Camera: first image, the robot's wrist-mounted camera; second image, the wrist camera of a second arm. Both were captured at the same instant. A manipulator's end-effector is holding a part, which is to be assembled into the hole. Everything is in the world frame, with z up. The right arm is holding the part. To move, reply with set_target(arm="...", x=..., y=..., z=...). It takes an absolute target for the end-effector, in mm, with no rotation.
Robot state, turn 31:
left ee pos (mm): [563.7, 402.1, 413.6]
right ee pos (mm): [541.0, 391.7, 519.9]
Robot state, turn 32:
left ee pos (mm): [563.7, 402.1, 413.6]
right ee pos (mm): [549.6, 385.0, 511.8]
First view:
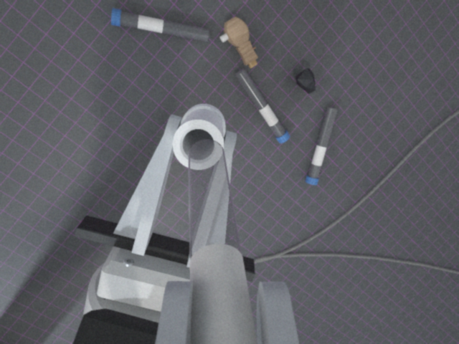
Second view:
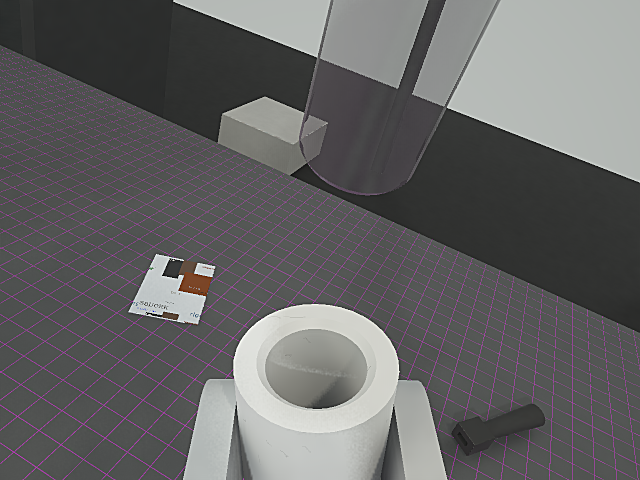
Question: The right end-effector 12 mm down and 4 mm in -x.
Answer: set_target(arm="right", x=545.6, y=385.0, z=499.8)
